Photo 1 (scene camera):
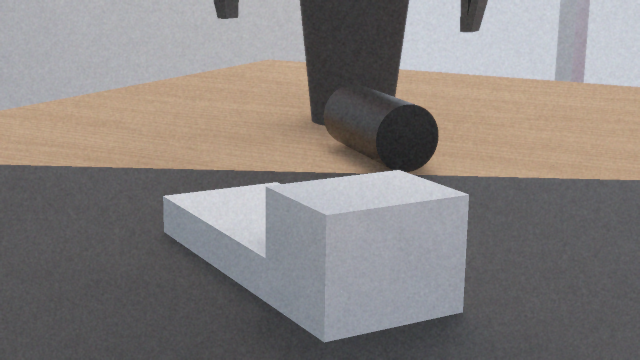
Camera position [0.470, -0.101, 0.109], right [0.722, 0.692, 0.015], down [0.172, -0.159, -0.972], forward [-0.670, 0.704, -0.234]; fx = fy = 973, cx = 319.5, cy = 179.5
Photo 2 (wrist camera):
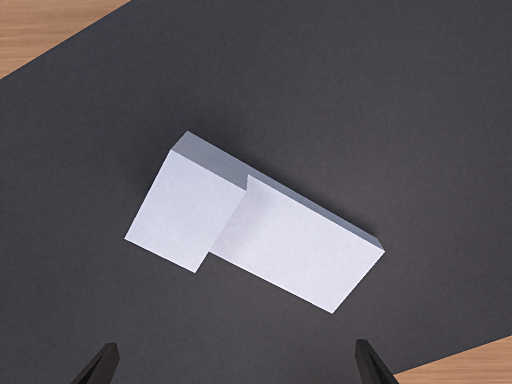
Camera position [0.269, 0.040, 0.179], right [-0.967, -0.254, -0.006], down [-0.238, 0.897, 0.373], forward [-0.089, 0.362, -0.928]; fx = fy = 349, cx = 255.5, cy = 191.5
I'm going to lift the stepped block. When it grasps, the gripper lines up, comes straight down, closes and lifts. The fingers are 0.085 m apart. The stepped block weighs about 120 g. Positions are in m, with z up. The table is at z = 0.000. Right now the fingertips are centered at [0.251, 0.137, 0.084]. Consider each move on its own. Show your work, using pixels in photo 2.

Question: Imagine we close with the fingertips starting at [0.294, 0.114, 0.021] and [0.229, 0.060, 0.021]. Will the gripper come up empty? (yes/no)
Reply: Open fingertips: [169, 195] and [333, 122]
Their height above the table: 0.021 m
Way in: a finger hits the stepped block at [150, 205].
Answer: yes

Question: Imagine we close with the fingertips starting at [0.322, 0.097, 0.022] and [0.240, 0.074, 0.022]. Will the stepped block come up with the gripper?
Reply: Open fingertips: [115, 150] and [300, 146]
Their height above the table: 0.022 m
Way in: clear.
The fingers overlap it by 0.015 m from their tips.
They meet a corner or a slope.
That's too steep for friction to hold.
Answer: No.
